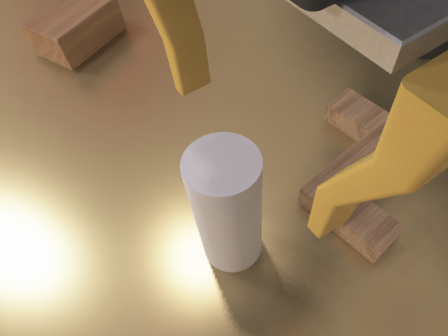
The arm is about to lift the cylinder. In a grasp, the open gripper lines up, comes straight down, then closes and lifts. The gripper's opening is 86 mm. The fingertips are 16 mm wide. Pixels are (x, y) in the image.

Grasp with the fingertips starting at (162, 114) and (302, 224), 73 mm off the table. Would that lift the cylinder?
Yes.
